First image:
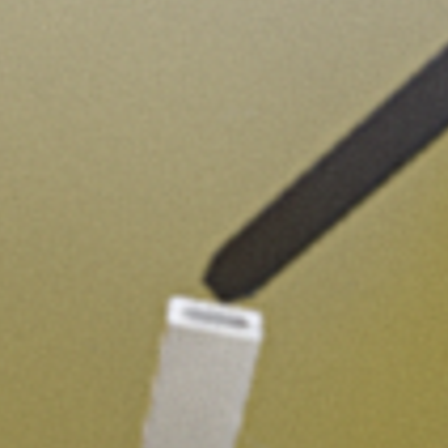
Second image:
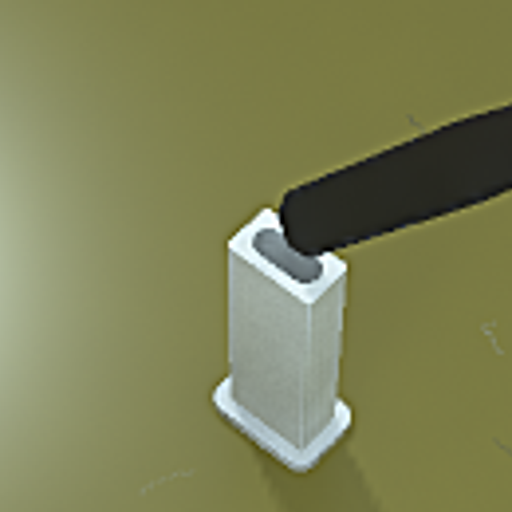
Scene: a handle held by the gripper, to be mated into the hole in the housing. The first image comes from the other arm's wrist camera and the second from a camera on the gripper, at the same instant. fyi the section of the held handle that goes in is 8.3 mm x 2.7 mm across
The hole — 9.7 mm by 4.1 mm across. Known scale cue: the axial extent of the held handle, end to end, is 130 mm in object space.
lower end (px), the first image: (212, 292)
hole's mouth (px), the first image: (215, 318)
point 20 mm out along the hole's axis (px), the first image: (245, 186)
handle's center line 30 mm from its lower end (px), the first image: (377, 149)
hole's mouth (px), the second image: (287, 255)
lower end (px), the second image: (288, 229)
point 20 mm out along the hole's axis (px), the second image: (290, 154)
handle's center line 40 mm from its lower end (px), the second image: (449, 169)
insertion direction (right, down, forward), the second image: [-0.09, 0.58, 0.81]
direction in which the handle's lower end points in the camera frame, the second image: [-0.47, 0.16, 0.87]
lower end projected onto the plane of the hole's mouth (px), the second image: (287, 244)
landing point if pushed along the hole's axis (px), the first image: (208, 312)
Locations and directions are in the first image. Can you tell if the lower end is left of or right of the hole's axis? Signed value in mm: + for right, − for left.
-1
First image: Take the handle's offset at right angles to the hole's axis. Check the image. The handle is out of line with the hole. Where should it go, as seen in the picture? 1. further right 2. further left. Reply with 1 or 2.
1
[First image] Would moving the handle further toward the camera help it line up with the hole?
Yes
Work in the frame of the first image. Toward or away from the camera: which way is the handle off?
Away from the camera
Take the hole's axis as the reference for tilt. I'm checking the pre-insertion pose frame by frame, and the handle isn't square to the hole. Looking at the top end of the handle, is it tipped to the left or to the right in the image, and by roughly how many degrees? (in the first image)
To the right, about 33°
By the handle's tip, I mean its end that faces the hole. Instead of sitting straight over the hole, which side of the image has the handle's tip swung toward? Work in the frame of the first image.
Left
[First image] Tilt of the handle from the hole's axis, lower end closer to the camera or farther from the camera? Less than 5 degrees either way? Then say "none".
none
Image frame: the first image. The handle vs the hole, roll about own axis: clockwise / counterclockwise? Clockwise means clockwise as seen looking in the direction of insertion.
clockwise
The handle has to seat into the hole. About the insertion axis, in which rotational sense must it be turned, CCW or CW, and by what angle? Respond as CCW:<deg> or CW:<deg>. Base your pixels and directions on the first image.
CCW:23
